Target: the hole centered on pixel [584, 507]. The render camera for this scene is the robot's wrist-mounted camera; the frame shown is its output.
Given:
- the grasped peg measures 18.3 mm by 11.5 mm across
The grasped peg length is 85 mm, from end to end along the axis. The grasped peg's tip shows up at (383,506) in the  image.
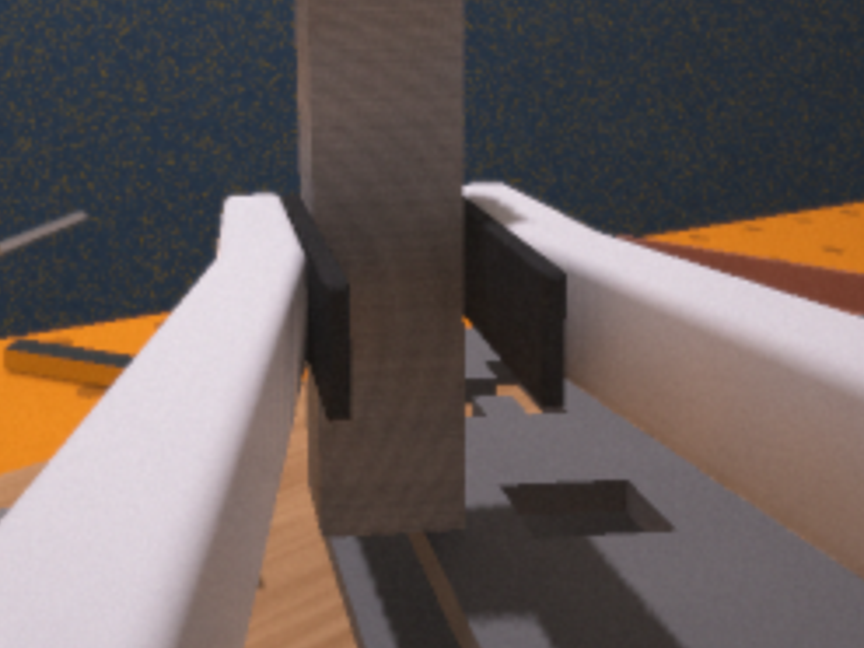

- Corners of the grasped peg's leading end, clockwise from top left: (308,487), (439,478), (465,528), (321,538)
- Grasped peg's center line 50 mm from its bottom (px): (377,132)
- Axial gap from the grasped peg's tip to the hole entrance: 1.9 mm
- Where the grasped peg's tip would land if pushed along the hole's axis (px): (383,520)
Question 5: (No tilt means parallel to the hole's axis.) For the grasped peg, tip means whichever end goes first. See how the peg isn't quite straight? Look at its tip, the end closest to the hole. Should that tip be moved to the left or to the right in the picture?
Left
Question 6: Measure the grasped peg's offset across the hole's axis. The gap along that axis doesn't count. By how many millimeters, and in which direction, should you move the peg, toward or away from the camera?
11.1 mm away from the camera
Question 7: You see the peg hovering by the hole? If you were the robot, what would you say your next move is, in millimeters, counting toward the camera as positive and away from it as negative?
-11.1 mm
